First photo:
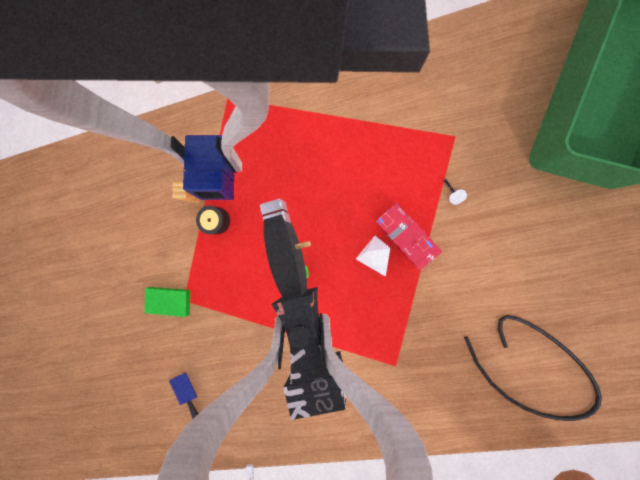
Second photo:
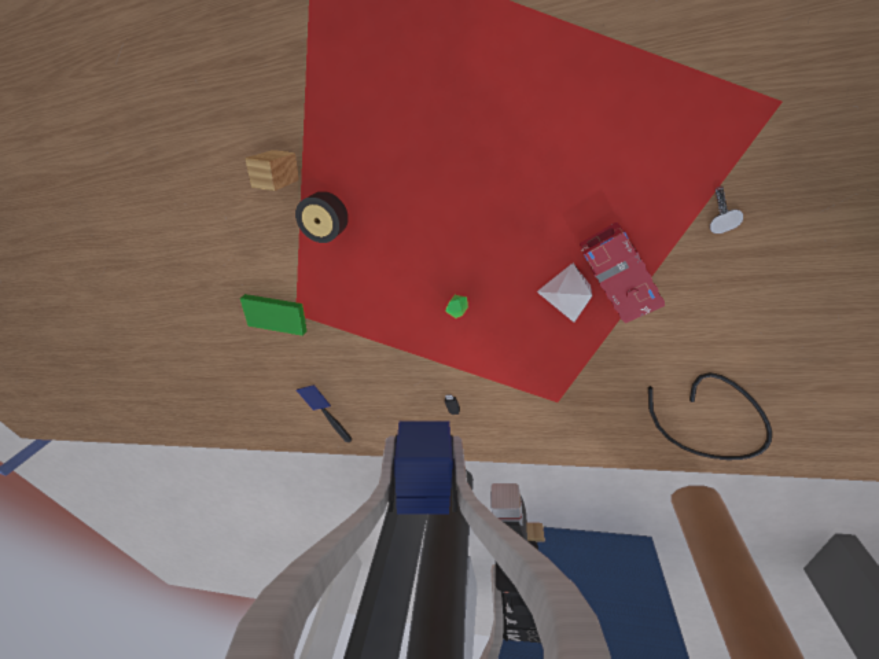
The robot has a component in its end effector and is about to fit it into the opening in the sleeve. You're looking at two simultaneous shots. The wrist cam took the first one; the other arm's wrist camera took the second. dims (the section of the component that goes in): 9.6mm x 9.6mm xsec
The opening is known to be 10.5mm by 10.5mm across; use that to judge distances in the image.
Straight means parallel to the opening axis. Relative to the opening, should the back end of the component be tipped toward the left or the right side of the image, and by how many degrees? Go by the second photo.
Toward the left side, 13 degrees
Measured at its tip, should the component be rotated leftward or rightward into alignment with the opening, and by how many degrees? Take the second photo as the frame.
Rightward, 13°
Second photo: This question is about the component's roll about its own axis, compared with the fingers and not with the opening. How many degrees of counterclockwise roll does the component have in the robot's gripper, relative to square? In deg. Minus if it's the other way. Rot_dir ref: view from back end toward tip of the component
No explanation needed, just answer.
11
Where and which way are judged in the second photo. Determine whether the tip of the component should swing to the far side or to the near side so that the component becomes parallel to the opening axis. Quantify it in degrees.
far side, 4°
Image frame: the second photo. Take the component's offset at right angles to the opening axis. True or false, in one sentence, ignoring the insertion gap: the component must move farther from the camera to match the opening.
False, it must not move farther from the camera.
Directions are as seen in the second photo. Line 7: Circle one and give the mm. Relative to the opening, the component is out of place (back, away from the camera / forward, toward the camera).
Back, away from the camera, 5.8 mm
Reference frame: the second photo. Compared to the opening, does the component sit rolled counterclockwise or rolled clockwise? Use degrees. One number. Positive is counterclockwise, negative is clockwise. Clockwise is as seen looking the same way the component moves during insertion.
10
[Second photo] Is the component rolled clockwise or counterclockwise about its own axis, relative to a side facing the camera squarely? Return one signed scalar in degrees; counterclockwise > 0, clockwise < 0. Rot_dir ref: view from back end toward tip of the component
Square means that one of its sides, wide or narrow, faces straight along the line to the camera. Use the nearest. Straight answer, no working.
9
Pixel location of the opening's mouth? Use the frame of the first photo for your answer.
(210, 195)
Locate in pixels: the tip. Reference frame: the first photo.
(272, 203)
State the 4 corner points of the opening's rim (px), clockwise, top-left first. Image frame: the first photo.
(192, 192), (218, 191), (226, 198), (203, 198)
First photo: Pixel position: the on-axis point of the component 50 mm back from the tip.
(301, 314)
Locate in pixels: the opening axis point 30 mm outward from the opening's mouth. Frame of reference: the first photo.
(208, 264)
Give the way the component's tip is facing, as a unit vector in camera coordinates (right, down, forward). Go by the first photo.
[-0.25, -0.97, 0.07]
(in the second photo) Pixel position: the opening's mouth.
(423, 491)
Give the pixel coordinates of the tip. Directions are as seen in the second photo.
(504, 495)
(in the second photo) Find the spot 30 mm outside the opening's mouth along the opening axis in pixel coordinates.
(422, 545)
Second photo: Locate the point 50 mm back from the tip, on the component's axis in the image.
(519, 569)
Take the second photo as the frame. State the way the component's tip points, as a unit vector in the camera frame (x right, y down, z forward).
[-0.21, -0.84, -0.50]
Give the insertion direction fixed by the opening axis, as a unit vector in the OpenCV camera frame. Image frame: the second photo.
[0.03, -0.87, -0.48]
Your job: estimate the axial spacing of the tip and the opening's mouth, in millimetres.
3.5 mm
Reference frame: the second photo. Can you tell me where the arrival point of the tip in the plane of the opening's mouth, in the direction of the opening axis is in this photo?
(506, 488)
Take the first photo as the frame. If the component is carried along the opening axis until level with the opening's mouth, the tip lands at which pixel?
(273, 195)
